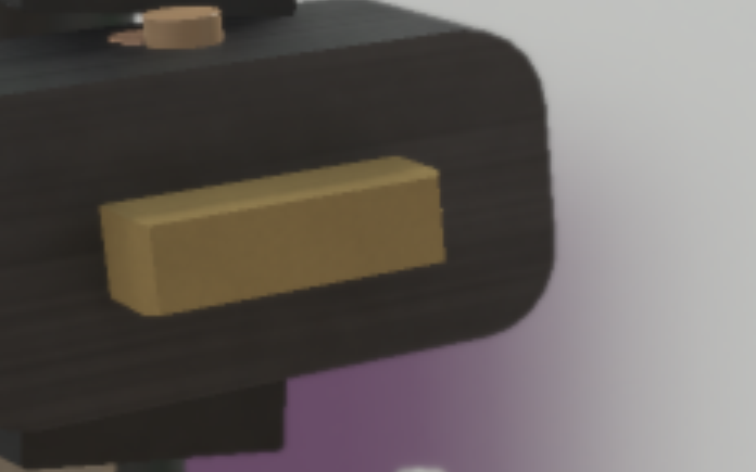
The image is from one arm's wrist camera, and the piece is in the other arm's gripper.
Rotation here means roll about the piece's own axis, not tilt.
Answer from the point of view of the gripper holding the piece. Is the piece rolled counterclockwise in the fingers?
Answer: No
